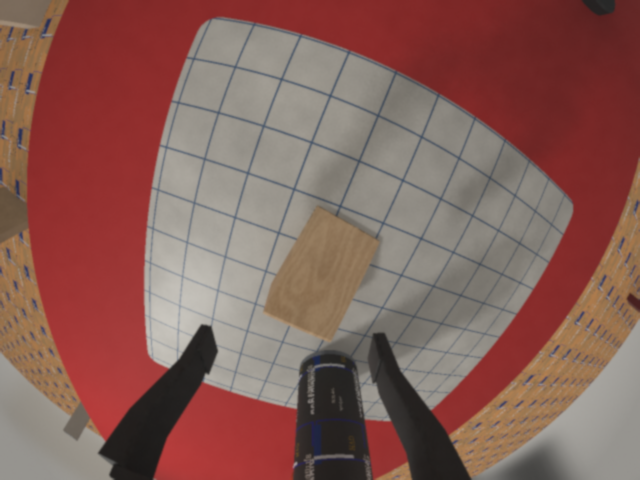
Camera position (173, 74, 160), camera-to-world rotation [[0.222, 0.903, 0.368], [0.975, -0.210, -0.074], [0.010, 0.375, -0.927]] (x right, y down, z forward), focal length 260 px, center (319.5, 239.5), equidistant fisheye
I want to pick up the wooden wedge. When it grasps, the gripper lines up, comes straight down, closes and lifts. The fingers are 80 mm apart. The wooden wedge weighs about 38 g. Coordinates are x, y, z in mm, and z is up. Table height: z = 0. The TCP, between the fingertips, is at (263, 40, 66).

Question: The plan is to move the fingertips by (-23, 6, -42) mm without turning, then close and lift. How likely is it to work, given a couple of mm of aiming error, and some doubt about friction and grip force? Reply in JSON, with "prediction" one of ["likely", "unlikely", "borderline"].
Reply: {"prediction": "unlikely"}
